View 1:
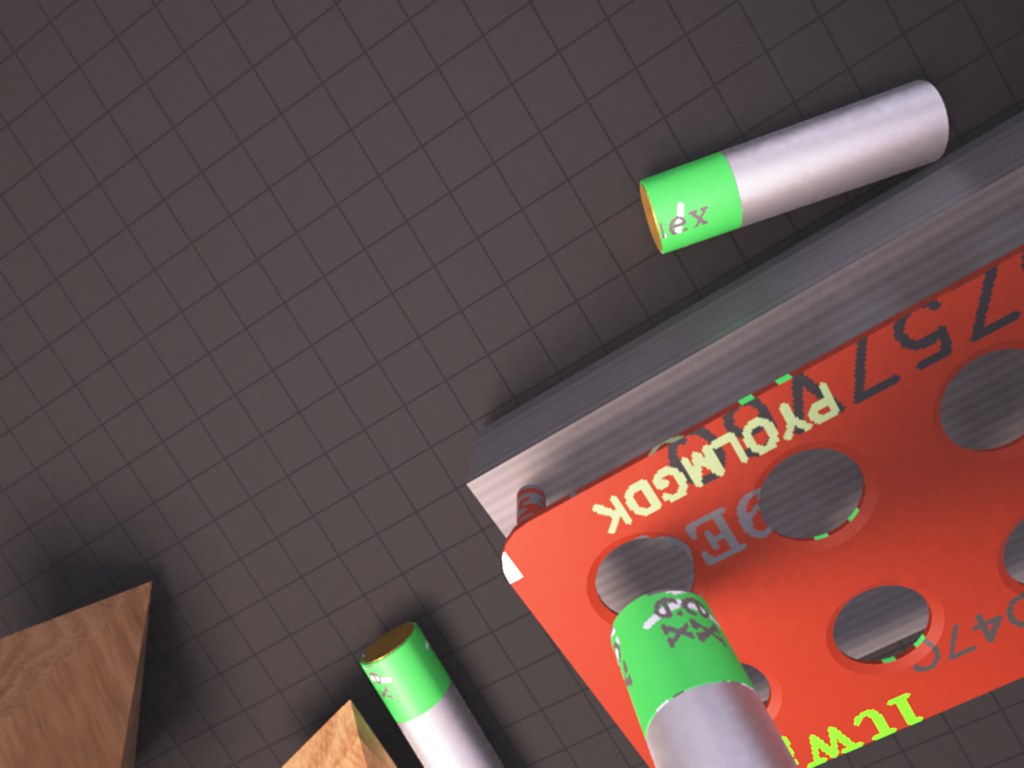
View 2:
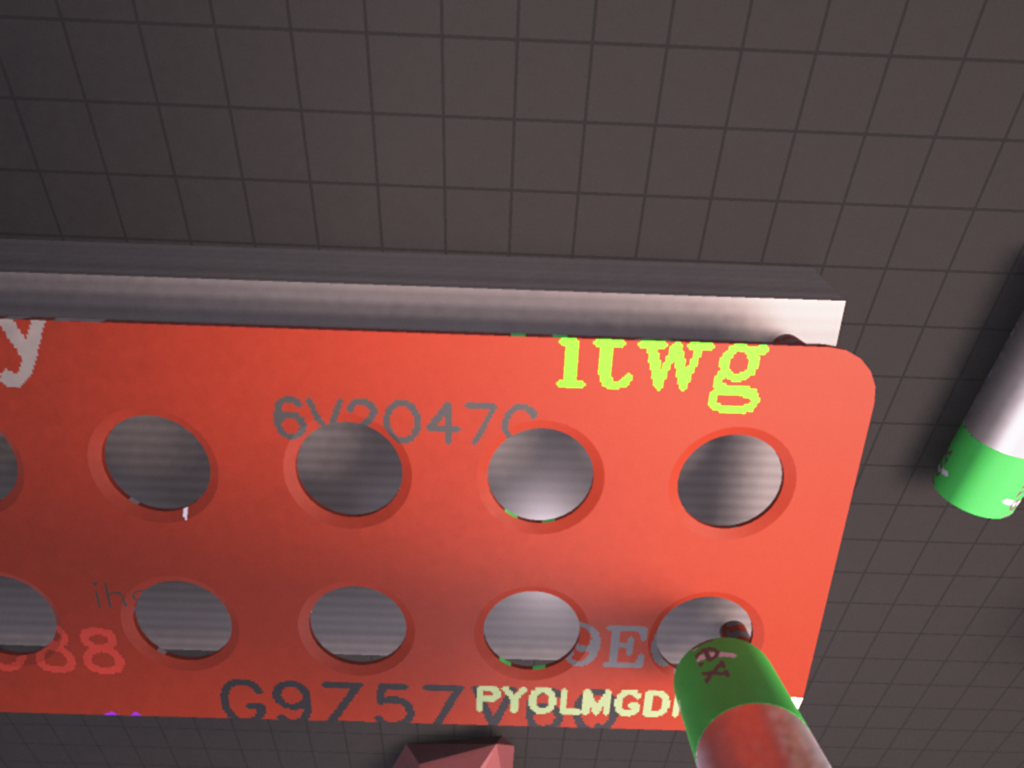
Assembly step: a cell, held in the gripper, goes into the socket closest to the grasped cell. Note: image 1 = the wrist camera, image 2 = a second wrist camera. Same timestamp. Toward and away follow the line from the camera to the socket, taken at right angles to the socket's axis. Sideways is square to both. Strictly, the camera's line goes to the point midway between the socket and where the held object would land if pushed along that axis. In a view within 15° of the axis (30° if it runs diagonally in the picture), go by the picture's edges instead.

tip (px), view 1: (659, 625)
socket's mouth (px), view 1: (646, 583)
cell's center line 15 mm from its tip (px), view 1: (704, 724)
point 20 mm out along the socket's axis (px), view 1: (678, 687)
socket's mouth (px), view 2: (706, 639)
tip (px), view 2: (723, 682)
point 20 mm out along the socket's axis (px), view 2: (750, 752)
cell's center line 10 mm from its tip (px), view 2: (744, 729)
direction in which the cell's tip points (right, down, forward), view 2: [0.06, -0.15, 0.99]
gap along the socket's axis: 8.8 mm
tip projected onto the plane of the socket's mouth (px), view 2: (706, 638)
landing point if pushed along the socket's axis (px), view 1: (647, 584)

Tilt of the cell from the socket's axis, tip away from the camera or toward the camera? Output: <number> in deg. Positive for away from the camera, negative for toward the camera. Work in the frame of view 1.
-10

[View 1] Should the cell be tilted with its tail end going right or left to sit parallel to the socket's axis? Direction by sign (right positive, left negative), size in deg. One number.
-6

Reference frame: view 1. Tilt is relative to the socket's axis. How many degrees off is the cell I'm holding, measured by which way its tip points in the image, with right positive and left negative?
-6°
